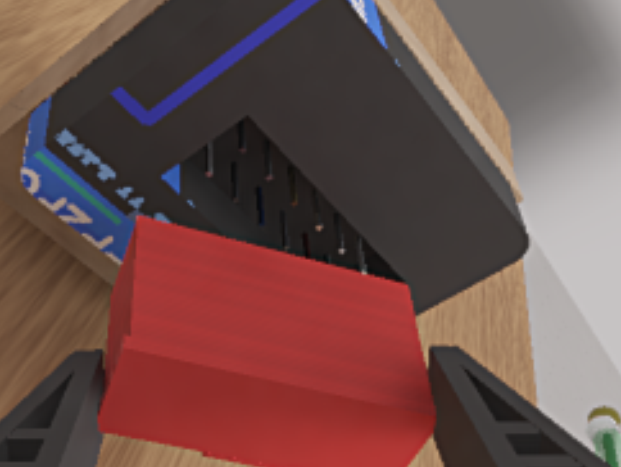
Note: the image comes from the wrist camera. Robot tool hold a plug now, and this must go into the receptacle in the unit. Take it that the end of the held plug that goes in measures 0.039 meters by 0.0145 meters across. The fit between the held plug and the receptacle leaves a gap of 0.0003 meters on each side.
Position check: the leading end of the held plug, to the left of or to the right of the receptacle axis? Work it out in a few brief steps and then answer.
Leading end at (259, 288), receptacle at (291, 233)
Gap along the axis ≈ 9.9 mm
Pushed straight in, it lands at (255, 241)
Its miss has a component of 36.3 px left
Scale that way ≈ 6.84 px/mm
Offset = 36.3 / 6.84 = 5.3 mm
So: left
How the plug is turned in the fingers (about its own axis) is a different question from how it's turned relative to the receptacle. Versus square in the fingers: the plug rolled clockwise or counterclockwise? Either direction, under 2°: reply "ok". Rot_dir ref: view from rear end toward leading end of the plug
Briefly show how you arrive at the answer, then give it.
Across its leading end, its midline runs from (124, 255) to (385, 319)
Square in the fingers, that would run from (120, 292) to (398, 284)
So it's rolled about 20° clockwise
So: clockwise
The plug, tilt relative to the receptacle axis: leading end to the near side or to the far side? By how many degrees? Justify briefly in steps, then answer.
If it were straight, the plug would be seen about 44° from end-on
It's seen about 41° from end-on
Its rear end leans 44 - 41 = 3° to the near side, so its leading end points to the far side
So: 3° to the far side
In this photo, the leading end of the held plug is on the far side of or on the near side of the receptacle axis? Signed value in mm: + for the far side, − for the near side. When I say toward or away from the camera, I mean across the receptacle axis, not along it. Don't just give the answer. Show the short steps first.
Leading end at (259, 288), receptacle at (291, 233)
Gap along the axis ≈ 9.9 mm
Pushed straight in, it lands at (255, 241)
Its miss has a component of 4.9 px to the far side
Scale that way ≈ 5.21 px/mm
Offset = 4.9 / 5.21 = 0.9 mm
So: 0.9
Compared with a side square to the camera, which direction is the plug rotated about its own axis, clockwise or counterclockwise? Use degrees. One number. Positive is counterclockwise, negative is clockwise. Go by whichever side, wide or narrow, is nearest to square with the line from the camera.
-23
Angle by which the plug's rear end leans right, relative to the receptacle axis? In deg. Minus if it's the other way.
0
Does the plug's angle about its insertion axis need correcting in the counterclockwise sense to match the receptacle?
No.
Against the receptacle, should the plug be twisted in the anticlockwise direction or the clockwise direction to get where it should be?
clockwise
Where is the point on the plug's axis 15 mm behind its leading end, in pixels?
(264, 365)
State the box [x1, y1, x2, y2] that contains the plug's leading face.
[111, 213, 407, 353]
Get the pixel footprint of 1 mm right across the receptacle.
6.9
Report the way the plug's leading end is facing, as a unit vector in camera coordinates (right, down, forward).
[-0.03, -0.73, 0.68]
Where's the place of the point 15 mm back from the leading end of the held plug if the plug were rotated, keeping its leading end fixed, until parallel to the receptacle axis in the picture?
(266, 368)
